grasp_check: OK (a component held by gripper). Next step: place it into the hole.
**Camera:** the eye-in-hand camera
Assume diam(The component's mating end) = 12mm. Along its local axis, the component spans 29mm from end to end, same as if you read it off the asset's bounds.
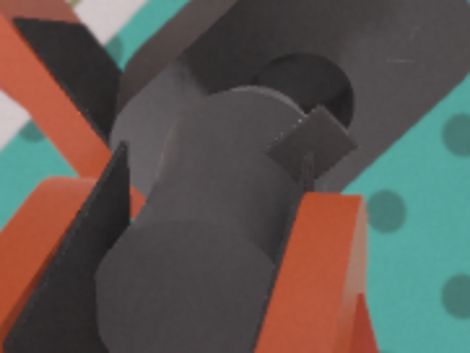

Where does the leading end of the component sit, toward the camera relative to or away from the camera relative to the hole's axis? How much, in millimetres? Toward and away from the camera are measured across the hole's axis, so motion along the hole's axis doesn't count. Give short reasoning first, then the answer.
Tip at (256, 136), hole at (299, 105)
Gap along the axis ≈ 8.0 mm
Pushed straight in, it lands at (253, 105)
Its miss has a component of 8.3 px toward the camera
Scale that way ≈ 8.47 px/mm
Offset = 8.3 / 8.47 = 1.0 mm
So: toward, 1.0 mm

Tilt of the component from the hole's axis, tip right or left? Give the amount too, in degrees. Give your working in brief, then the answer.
Tip at (256, 136)
20 mm back along its center line: (215, 248)
If it were straight, that would be at (267, 233)
The difference has a component of 54.1 px left
At about 11.55 px/mm, that's 54.1 / 11.55 = 4.7 mm
Its tail end leans asin(4.7 / 20) = 14° that way, so its tip points right
So: right, 14°

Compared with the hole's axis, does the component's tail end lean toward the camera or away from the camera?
away
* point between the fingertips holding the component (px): (219, 242)
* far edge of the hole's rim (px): (307, 156)
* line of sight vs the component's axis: 31°
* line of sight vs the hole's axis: 24°
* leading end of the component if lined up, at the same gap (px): (305, 136)
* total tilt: 14°
